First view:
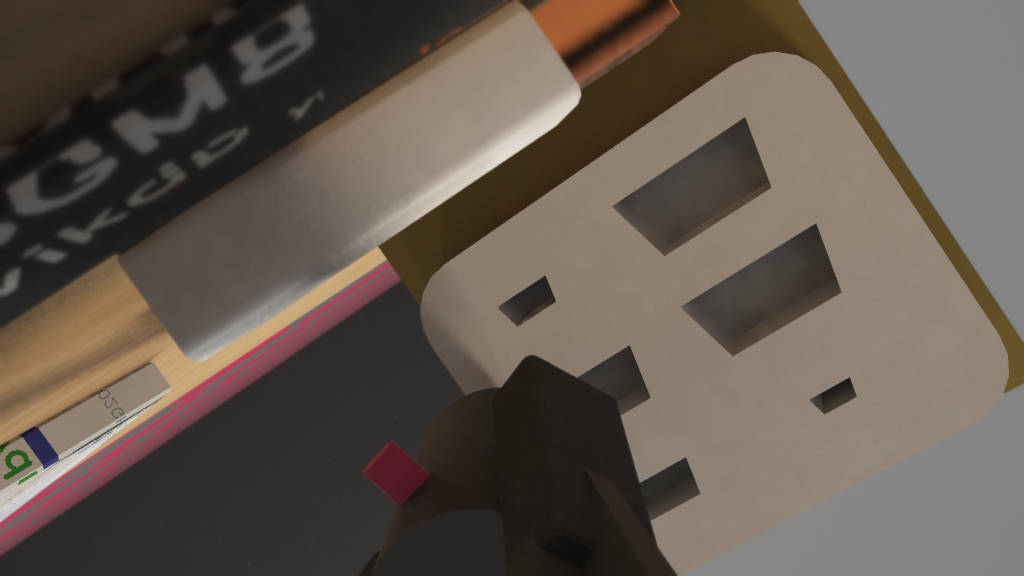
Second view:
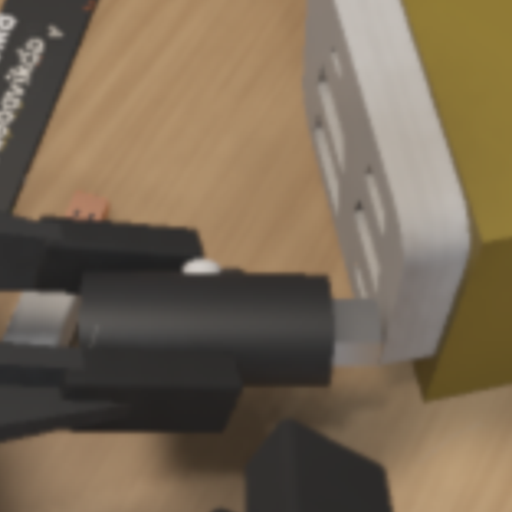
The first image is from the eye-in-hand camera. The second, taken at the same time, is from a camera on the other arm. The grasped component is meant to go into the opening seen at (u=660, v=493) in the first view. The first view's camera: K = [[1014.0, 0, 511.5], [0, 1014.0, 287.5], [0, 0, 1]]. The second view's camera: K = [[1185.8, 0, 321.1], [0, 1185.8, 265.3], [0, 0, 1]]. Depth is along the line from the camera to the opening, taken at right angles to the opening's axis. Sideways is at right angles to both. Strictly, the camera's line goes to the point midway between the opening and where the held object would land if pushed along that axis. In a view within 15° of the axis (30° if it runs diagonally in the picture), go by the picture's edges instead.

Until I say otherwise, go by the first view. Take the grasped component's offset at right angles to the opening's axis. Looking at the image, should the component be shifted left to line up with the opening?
No

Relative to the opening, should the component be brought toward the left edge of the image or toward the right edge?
It should be brought toward the right edge.

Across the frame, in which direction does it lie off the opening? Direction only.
left

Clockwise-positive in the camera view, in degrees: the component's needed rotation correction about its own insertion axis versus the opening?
12°

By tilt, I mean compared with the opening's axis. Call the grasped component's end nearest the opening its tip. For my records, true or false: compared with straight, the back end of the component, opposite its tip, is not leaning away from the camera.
True

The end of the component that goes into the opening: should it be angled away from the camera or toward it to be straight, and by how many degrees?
Toward the camera, 7°

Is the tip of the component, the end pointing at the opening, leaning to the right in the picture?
No

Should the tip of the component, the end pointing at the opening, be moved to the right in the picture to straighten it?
Yes
